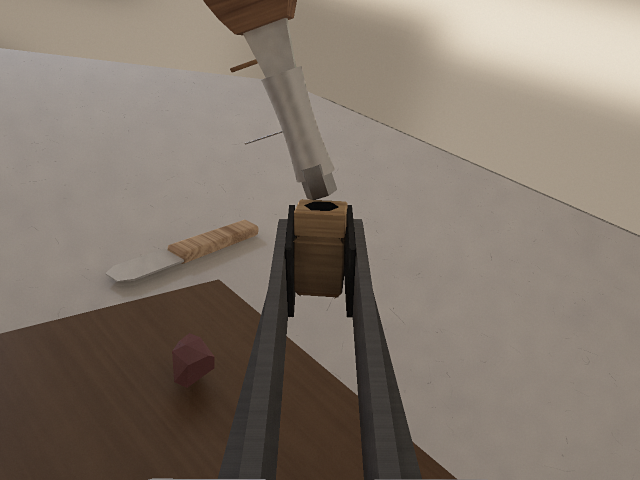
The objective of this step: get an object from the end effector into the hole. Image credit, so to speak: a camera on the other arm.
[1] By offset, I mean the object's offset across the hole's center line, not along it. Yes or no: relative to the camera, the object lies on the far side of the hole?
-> Yes

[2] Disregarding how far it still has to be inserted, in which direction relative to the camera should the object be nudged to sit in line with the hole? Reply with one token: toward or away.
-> toward

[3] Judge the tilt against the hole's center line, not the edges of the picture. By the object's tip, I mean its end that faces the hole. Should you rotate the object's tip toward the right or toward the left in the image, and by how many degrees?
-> Toward the left, 19.7°

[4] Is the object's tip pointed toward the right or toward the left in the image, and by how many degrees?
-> Toward the right, 19.7°

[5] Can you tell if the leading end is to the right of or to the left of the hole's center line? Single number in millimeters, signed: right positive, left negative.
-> 0.1

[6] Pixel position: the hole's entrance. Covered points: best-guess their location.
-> x=321, y=206

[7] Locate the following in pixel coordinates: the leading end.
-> x=322, y=194

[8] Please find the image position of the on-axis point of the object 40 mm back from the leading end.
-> x=270, y=39

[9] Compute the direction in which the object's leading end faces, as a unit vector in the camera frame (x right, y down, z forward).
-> [0.31, 0.90, 0.31]

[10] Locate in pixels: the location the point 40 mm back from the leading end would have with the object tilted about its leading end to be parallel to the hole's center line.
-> x=326, y=30

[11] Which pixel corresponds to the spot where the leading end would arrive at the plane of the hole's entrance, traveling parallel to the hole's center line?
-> x=321, y=202
